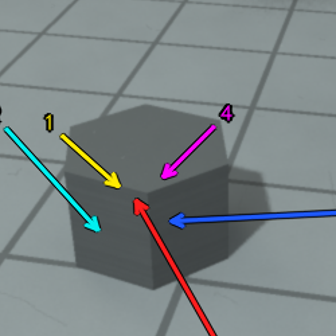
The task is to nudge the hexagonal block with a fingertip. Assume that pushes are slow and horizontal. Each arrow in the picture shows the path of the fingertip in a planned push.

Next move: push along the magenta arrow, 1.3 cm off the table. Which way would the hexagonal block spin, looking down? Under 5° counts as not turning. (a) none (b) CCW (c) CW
a
